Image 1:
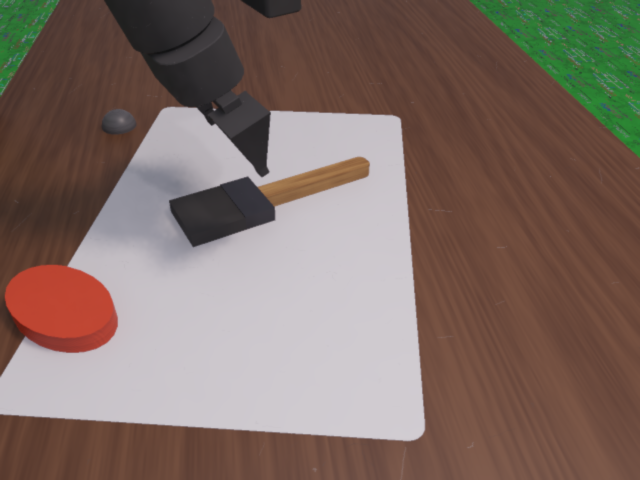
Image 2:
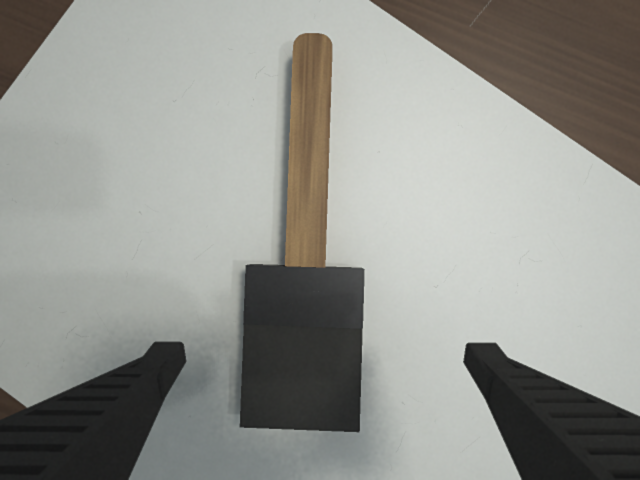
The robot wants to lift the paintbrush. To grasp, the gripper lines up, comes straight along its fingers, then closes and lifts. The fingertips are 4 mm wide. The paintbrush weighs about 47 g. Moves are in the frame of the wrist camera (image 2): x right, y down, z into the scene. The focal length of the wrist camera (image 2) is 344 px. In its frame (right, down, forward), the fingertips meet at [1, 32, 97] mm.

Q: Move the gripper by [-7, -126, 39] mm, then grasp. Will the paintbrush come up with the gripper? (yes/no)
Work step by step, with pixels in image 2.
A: Open fingertips: [208, 2] and [405, 0]
Their height above the table: 32 mm
Way in: clear.
Between the pads: nothing. They close 55 mm to the side of it.
Answer: no
